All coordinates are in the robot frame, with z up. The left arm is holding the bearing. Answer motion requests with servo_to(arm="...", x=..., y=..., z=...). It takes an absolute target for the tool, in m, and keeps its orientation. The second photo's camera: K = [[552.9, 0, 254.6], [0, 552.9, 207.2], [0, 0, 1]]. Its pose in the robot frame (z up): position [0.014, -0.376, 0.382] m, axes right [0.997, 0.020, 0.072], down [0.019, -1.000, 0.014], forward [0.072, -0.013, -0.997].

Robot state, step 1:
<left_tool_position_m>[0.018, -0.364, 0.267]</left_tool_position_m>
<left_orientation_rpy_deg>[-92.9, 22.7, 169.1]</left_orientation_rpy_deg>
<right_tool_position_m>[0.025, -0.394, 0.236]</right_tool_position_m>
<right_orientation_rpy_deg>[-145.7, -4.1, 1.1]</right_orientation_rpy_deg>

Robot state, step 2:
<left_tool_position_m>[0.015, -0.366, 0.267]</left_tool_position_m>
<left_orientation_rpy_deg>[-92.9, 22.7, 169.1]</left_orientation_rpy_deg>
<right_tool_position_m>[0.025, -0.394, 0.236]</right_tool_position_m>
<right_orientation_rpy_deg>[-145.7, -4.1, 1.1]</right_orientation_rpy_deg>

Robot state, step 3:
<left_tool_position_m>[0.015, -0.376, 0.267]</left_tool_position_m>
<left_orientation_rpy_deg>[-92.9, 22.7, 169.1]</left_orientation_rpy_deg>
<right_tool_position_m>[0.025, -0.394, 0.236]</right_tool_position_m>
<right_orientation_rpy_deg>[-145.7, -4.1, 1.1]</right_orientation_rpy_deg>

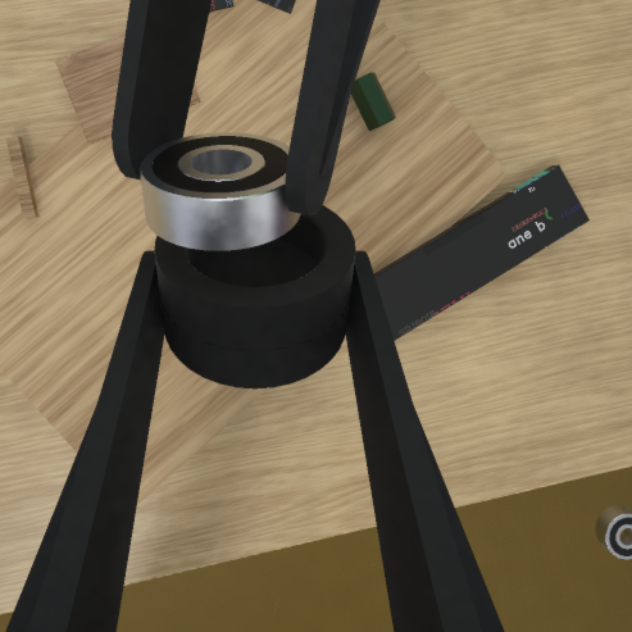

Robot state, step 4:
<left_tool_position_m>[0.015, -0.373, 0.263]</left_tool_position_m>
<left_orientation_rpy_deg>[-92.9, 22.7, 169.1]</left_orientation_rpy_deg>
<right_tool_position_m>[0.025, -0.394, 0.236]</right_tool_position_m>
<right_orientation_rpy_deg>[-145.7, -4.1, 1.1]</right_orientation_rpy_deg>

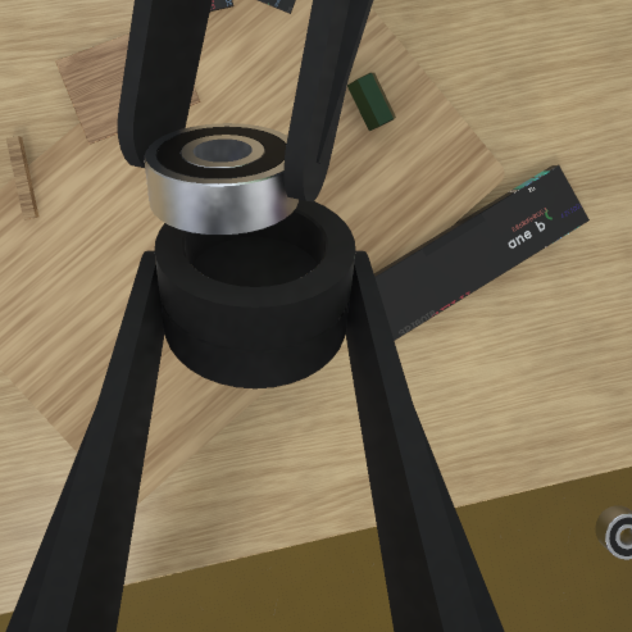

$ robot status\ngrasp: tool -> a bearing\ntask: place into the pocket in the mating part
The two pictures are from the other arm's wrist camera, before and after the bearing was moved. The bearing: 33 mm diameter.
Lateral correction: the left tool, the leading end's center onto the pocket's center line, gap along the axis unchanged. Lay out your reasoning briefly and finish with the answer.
Now at [0.015, -0.373, 0.263]
Move by [0.007, 0.001, -0.001]
x: 0.015 + 0.007 = 0.022
y: -0.373 + 0.001 = -0.372
z: 0.263 - 0.001 = 0.262
Answer: servo_to(arm="left", x=0.022, y=-0.372, z=0.262)
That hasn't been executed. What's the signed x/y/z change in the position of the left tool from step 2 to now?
[0.000, -0.007, -0.004]
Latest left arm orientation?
[-92.9, 22.7, 169.1]
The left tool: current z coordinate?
0.263 m
